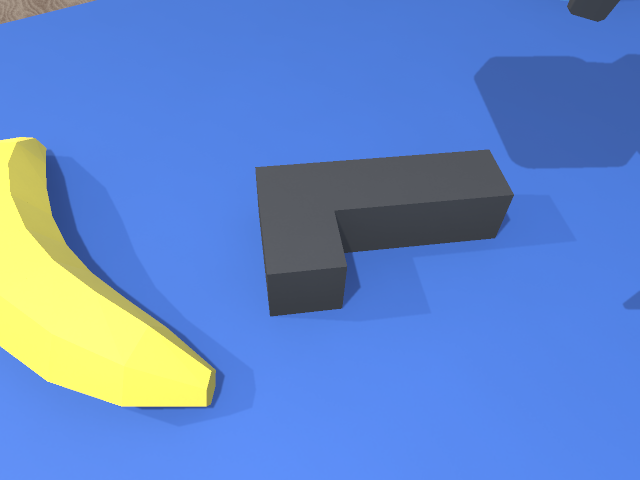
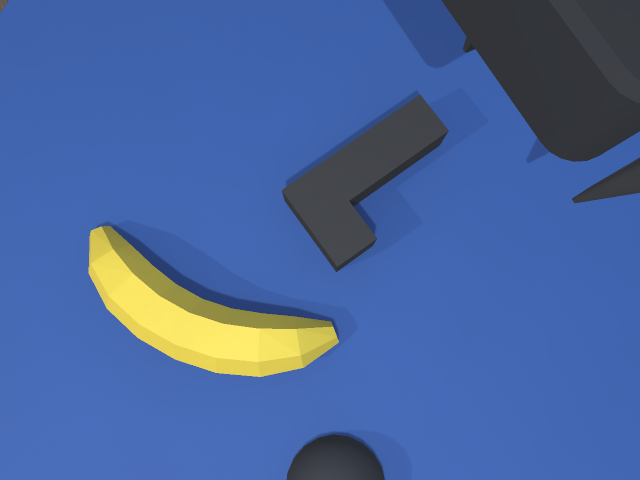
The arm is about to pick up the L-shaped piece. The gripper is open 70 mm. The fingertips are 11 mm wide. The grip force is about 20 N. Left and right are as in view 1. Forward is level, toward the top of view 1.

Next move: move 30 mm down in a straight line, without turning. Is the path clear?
Yes.
